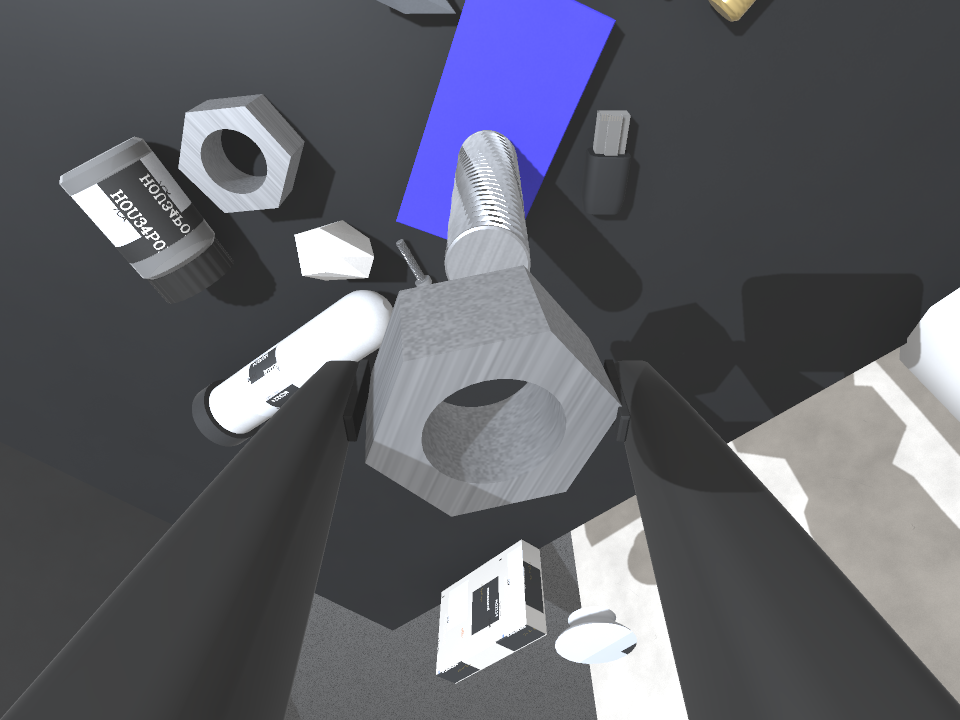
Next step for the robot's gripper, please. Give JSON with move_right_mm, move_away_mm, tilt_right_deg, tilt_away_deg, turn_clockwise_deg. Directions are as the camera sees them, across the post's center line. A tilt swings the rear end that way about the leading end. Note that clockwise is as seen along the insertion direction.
{"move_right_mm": 1.9, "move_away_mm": 4.1, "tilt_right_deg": -9, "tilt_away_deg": -1, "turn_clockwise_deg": 0}
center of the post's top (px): [487, 267]
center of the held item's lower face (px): [478, 360]
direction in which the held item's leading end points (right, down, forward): [-0.15, -0.61, 0.78]
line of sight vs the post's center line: 27 degrees
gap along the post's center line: 47.2 mm
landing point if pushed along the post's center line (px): [480, 253]
